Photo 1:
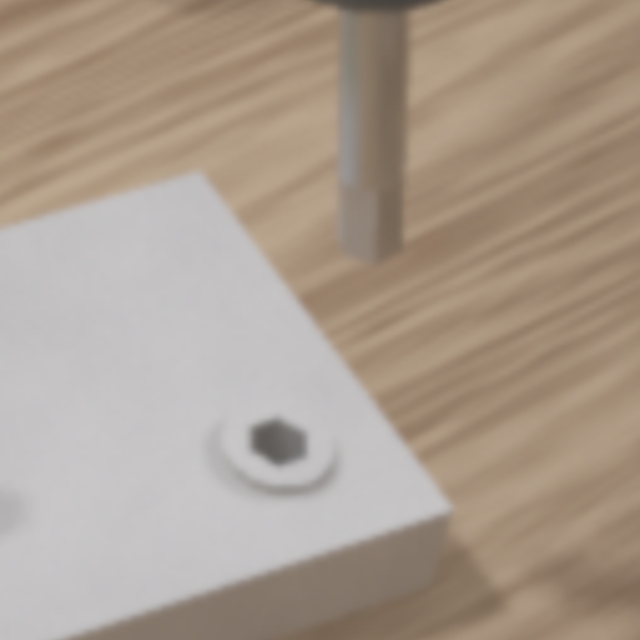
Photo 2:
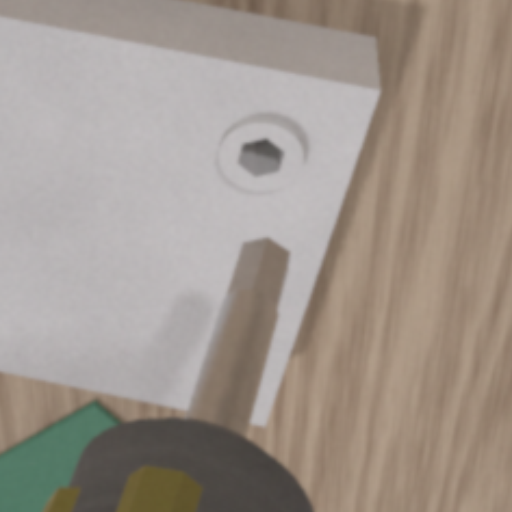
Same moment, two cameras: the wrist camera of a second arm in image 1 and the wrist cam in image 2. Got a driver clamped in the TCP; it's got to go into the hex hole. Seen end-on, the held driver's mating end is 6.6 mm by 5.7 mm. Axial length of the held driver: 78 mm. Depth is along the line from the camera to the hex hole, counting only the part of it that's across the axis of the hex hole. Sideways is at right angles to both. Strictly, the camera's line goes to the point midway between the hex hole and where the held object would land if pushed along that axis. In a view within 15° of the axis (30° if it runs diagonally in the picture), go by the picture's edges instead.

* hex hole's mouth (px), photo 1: [278, 441]
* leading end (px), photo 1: [369, 246]
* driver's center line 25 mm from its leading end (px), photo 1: [373, 48]
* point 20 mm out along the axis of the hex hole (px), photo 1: [301, 324]
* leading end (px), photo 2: [266, 255]
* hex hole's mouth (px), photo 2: [260, 157]
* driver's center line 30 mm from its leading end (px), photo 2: [211, 441]
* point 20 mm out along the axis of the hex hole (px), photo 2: [256, 246]
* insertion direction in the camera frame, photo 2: [0.16, -0.58, 0.80]
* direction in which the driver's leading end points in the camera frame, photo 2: [0.31, -0.58, 0.75]
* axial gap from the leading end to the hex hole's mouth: 29.5 mm
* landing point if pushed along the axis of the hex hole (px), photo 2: [270, 120]
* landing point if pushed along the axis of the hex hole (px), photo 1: [329, 424]

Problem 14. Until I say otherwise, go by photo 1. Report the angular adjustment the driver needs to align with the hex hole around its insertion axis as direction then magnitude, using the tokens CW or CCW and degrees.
CW 7.6

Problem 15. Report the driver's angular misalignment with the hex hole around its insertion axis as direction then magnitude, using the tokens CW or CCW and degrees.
CCW 7.6

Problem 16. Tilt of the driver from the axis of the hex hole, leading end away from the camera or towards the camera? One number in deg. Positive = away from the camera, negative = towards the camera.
-4.9

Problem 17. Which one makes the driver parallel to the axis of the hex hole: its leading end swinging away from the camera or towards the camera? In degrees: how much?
away, 4.9°

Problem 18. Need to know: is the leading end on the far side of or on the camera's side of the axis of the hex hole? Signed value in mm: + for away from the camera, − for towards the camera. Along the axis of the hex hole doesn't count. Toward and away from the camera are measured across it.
4.2

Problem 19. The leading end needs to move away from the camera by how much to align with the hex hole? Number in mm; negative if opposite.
-4.2

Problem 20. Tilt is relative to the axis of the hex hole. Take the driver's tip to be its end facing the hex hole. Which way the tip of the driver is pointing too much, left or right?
It points too much to the right.

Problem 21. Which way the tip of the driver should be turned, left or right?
It should be turned to the left.
